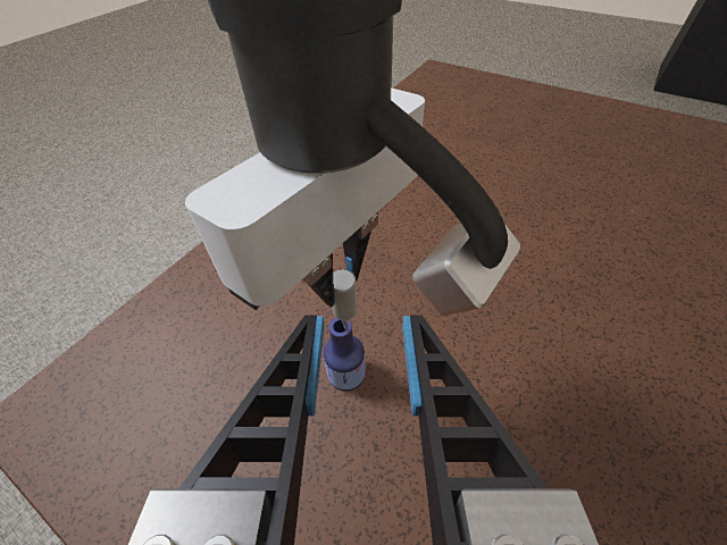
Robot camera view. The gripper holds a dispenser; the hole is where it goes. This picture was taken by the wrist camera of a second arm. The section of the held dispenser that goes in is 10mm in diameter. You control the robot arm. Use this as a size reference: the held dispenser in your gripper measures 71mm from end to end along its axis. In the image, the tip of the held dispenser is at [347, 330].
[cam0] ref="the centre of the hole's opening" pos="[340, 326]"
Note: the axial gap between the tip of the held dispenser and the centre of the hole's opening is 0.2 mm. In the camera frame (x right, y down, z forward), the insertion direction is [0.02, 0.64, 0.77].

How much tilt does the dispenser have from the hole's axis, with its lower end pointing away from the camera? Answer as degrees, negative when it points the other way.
4
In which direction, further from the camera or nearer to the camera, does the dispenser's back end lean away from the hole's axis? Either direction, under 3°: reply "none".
nearer
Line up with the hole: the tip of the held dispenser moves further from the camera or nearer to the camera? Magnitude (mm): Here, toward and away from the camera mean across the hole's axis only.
further, 4.7 mm
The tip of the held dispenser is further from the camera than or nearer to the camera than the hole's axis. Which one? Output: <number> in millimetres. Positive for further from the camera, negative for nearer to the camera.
-4.7
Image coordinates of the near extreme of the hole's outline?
[341, 332]
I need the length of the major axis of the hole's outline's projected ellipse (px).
15 px
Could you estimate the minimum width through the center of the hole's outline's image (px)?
13 px
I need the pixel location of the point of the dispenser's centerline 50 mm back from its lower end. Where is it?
[343, 297]
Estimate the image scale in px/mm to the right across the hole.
1.3
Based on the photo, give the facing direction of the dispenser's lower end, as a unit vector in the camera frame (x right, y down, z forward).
[0.01, 0.58, 0.81]
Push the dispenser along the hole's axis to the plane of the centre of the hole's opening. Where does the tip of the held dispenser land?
[347, 330]
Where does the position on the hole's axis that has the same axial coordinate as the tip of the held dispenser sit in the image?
[340, 326]
